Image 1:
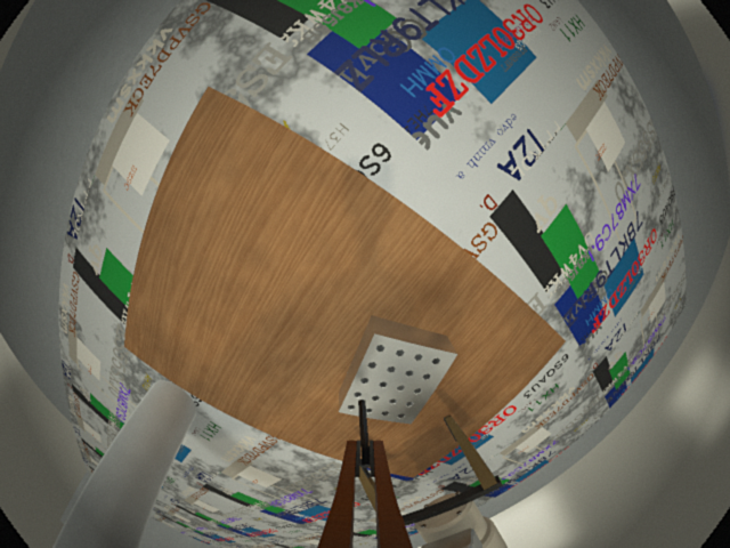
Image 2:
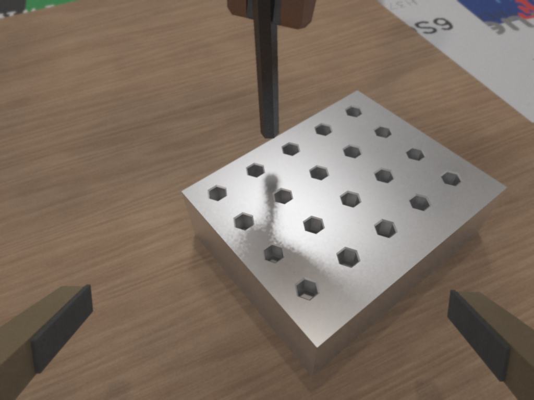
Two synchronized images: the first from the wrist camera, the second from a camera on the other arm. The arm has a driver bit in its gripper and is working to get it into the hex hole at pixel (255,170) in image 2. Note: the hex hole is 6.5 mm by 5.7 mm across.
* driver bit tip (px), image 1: (361, 401)
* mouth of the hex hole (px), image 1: (357, 395)
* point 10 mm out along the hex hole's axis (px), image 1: (358, 403)
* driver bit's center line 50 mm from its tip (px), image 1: (365, 456)
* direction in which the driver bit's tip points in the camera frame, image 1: [-0.06, -0.34, 0.94]
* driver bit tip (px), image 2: (269, 133)
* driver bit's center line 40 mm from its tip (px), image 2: (265, 20)
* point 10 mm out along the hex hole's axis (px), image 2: (253, 150)
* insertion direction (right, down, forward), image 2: [0.04, 0.62, 0.79]
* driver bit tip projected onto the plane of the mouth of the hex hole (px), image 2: (271, 161)
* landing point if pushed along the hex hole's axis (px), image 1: (360, 389)
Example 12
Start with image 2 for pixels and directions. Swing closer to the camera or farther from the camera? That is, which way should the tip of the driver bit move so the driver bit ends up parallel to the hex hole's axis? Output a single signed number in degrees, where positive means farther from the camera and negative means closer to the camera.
0
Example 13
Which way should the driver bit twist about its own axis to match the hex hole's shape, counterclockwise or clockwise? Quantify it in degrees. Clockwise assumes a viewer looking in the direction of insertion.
clockwise, 20°
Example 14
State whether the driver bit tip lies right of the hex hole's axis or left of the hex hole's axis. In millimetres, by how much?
right, 5.8 mm
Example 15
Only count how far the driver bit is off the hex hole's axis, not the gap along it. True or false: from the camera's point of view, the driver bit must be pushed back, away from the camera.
False
